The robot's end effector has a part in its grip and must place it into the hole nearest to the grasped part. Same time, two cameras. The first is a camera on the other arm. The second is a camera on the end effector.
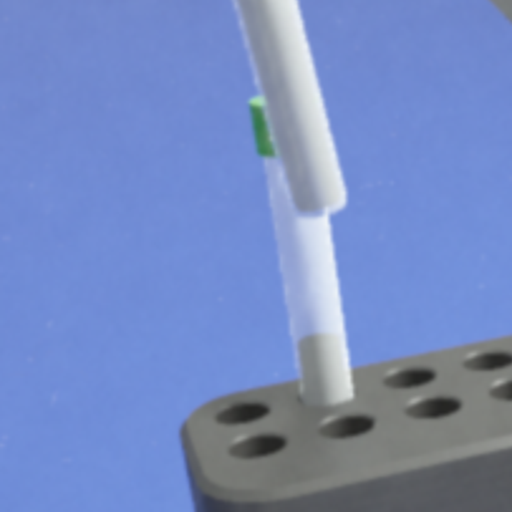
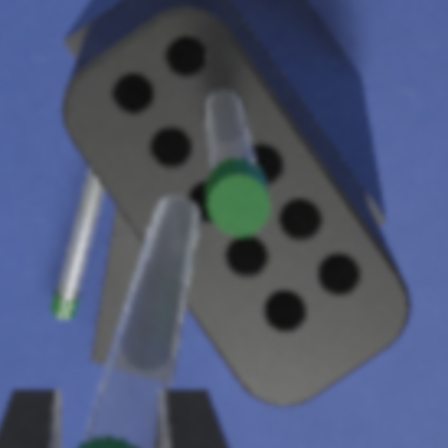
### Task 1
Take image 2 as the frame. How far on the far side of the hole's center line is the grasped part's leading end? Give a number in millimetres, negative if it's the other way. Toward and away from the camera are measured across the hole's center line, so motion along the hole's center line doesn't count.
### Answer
0.2
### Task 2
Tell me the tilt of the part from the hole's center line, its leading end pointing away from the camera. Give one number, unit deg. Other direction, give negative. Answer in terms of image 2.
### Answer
5
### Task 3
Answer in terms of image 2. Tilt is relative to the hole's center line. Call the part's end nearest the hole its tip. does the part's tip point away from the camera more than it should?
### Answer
yes
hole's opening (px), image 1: (346, 425)
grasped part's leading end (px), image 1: (320, 208)
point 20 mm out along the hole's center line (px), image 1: (329, 307)
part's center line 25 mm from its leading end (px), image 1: (276, 45)
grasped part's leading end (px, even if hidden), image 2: (177, 217)
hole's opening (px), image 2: (171, 147)
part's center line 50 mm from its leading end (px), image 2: (146, 344)
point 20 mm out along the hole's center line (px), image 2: (170, 183)
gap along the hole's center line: 35.3 mm
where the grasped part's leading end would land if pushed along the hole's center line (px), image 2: (176, 148)
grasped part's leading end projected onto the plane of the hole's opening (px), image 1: (350, 422)
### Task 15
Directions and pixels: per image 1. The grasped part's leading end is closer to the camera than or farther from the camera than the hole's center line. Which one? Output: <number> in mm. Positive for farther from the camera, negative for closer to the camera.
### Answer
1.1
